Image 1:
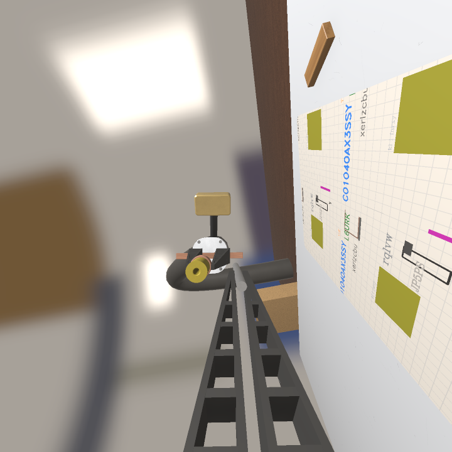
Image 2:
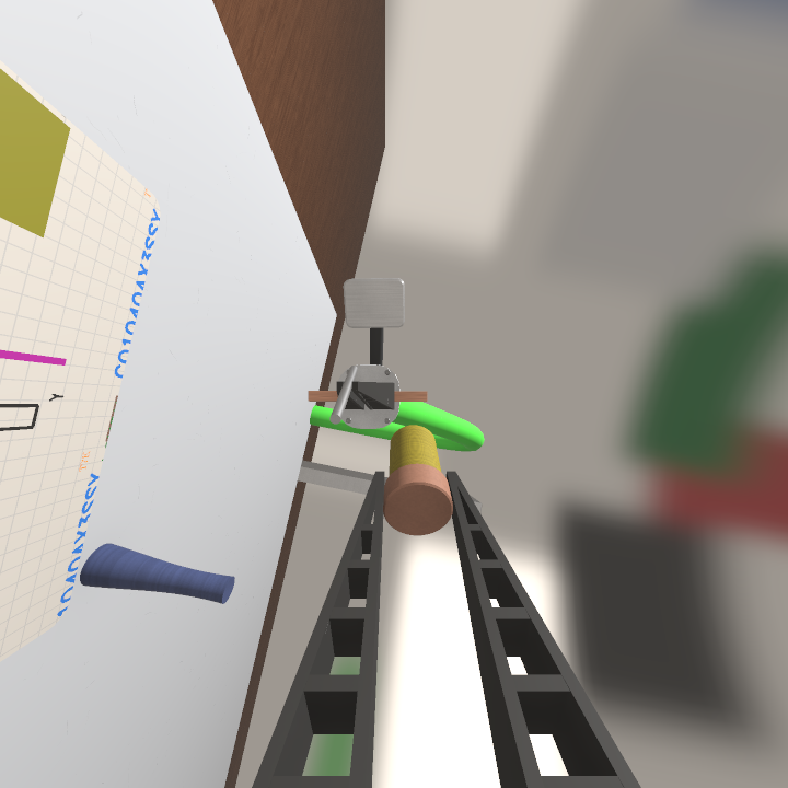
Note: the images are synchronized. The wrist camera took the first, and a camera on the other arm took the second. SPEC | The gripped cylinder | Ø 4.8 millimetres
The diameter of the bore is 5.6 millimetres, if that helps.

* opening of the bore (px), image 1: (196, 271)
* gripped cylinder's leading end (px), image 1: (235, 265)
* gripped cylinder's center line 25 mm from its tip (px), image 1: (237, 271)
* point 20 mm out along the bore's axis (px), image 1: (192, 276)
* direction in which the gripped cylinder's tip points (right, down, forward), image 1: [0.00, 0.06, 1.00]
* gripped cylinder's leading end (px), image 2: (335, 419)
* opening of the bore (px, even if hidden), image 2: (412, 444)
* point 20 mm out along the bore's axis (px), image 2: (410, 420)
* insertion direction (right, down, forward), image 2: [0.00, 0.41, -0.91]
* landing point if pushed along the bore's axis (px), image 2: (330, 431)
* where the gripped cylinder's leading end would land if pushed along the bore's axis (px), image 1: (235, 263)
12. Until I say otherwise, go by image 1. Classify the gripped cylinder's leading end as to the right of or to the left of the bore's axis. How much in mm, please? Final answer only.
right, 32.7 mm
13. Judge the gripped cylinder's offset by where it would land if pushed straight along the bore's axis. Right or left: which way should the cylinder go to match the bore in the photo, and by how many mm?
Left, 32.7 mm
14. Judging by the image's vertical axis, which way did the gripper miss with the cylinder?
Up
